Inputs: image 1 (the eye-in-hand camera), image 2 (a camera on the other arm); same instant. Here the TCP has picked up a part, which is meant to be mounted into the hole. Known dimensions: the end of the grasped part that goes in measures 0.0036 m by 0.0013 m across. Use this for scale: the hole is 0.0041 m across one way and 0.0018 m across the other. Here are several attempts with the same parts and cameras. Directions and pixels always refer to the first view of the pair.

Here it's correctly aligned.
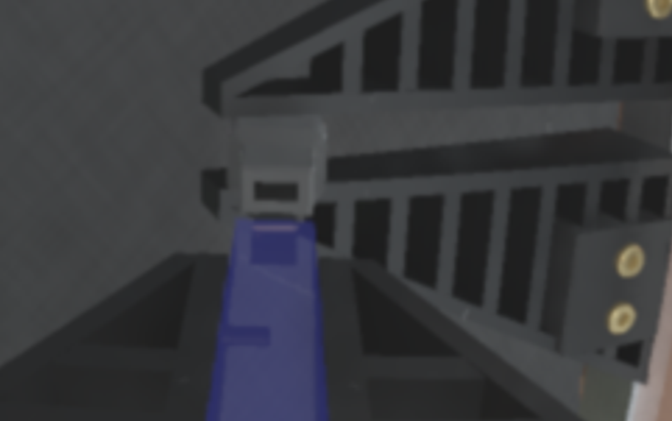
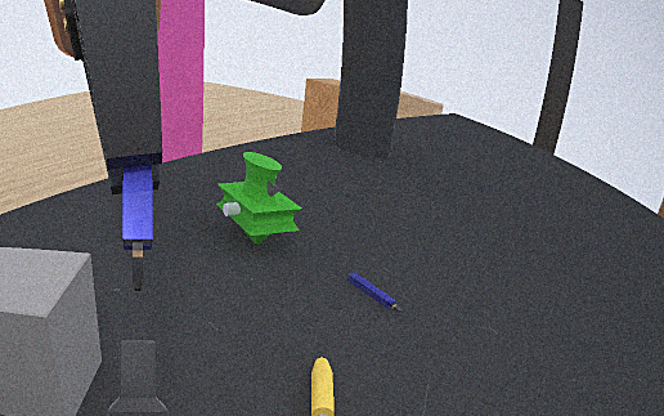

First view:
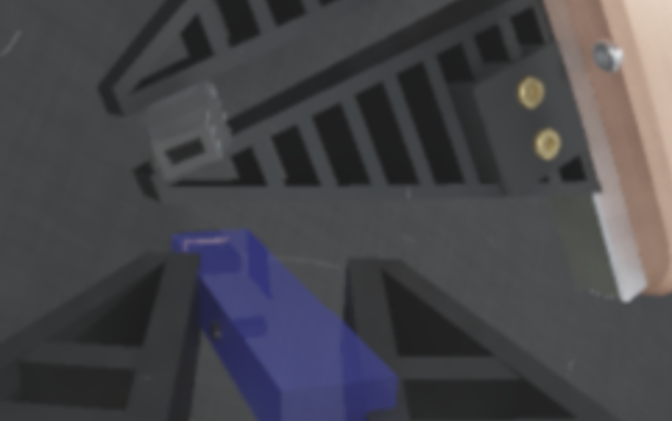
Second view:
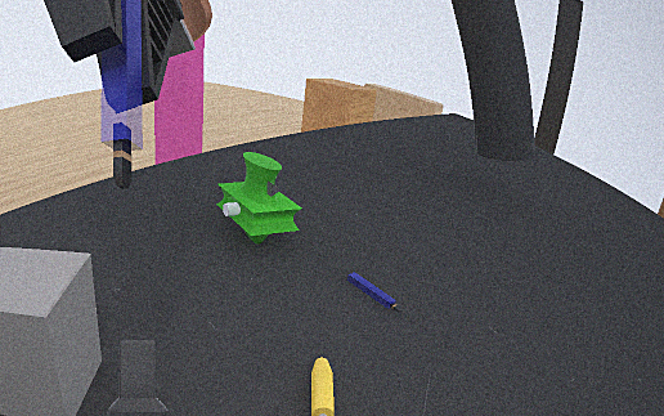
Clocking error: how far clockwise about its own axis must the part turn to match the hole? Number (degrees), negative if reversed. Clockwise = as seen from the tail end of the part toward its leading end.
-21

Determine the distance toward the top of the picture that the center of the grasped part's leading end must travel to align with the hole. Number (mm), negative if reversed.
2.1

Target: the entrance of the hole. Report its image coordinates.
[185, 151]

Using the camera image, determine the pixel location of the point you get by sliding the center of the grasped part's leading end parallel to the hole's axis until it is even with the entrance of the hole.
[188, 171]

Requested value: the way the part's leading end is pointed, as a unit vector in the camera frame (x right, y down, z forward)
[-0.24, -0.12, 0.96]

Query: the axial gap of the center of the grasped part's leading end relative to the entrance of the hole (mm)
22.0 mm

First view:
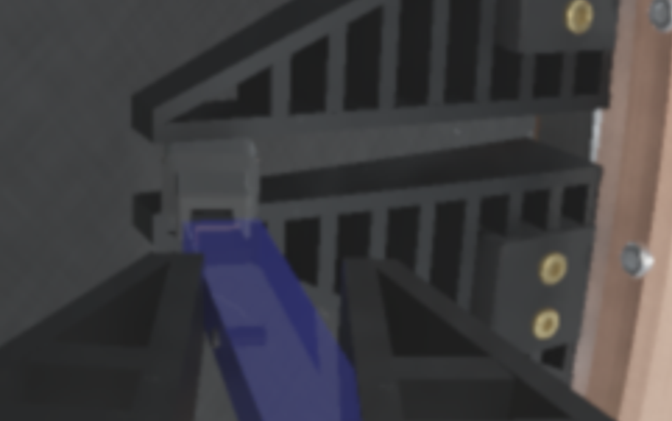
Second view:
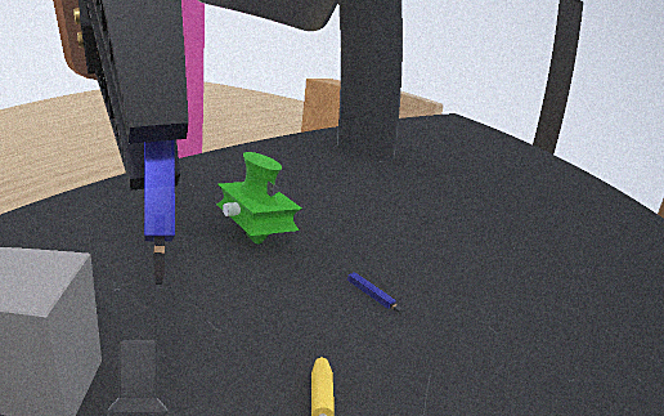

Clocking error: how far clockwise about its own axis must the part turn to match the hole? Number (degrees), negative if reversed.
0

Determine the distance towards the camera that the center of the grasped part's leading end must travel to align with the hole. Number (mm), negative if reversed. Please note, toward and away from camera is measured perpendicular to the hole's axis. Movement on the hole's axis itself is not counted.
-3.0

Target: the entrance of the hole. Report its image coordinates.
[213, 218]

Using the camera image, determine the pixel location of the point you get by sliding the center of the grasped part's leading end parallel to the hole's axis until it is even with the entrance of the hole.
[206, 188]

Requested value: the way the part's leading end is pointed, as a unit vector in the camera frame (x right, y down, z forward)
[-0.19, -0.22, 0.96]

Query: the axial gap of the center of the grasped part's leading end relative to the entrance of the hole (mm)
7.9 mm

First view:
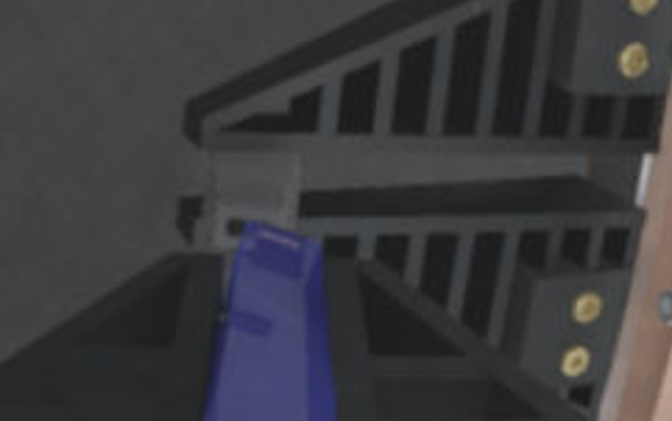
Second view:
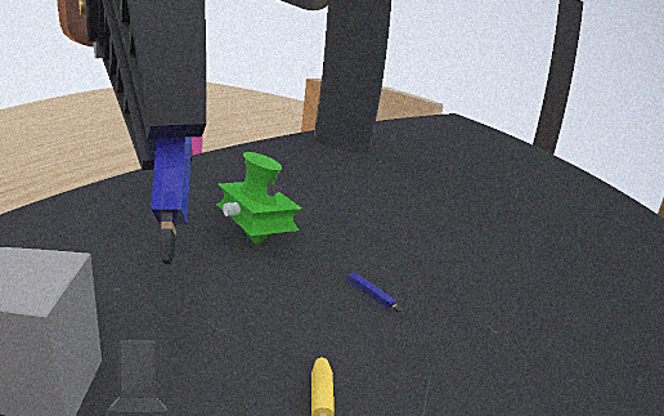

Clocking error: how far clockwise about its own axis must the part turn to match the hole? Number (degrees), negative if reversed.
-13

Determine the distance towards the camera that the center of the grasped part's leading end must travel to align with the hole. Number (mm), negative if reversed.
-3.7

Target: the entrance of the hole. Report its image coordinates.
[247, 228]

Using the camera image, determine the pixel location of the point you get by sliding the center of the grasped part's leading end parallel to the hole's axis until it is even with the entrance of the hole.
[278, 194]

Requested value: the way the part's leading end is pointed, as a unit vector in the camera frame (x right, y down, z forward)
[0.05, -0.14, 0.99]

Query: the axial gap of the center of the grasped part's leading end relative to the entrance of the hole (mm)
10.2 mm

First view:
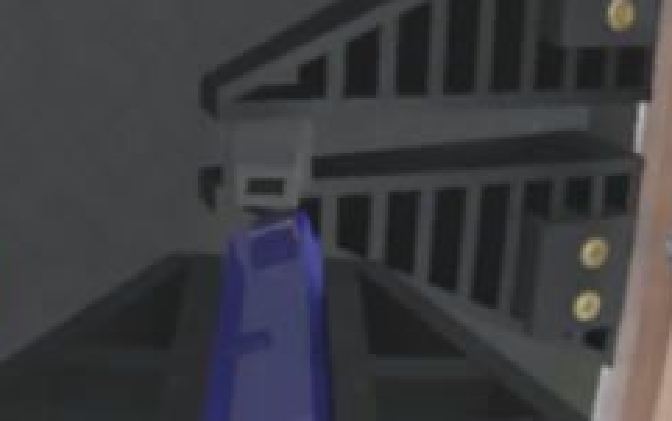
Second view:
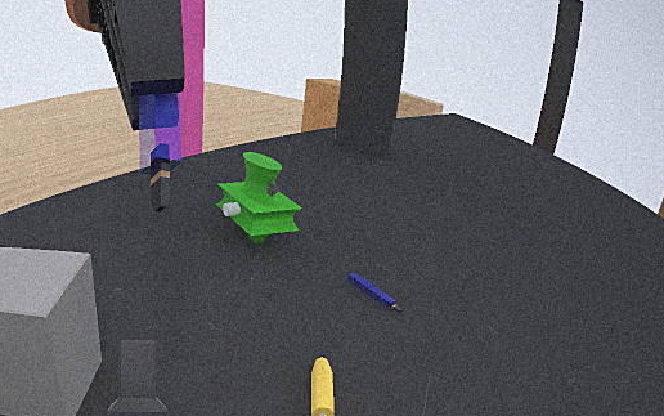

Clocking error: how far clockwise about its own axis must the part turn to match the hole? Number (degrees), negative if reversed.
21

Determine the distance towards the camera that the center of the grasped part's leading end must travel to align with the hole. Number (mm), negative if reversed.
-3.2

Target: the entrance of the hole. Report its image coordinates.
[265, 186]

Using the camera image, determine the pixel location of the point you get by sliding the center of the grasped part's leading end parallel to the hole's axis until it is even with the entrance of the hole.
[277, 158]

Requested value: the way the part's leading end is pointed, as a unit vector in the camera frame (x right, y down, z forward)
[0.04, -0.22, 0.98]

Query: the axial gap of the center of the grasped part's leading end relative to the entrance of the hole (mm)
18.1 mm

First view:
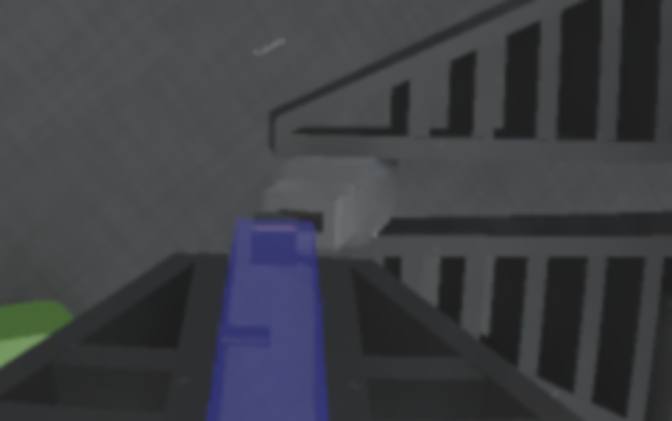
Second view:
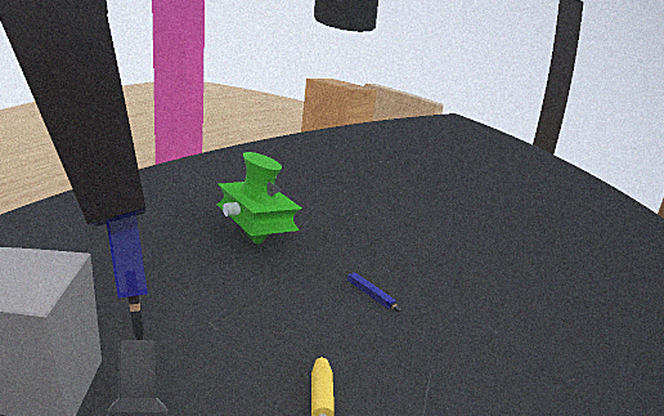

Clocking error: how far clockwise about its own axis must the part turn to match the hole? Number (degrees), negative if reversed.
-1

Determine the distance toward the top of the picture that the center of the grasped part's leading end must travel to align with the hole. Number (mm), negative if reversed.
-0.4

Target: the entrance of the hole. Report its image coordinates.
[299, 221]

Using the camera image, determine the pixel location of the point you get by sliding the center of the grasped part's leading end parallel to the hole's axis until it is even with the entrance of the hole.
[276, 215]

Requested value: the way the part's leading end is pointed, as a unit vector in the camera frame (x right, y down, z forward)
[0.04, -0.22, 0.98]

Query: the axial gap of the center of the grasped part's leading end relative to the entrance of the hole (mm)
0.5 mm
